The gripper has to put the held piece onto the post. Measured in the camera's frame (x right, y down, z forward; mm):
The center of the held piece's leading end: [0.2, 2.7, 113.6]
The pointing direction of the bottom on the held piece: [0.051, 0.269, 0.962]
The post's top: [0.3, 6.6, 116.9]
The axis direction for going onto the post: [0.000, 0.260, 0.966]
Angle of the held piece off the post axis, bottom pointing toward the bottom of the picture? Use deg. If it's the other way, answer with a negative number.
+1

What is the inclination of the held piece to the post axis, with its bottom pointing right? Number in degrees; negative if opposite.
+3

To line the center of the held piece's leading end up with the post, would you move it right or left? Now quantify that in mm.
0.1 mm right

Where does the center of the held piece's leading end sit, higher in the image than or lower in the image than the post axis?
higher
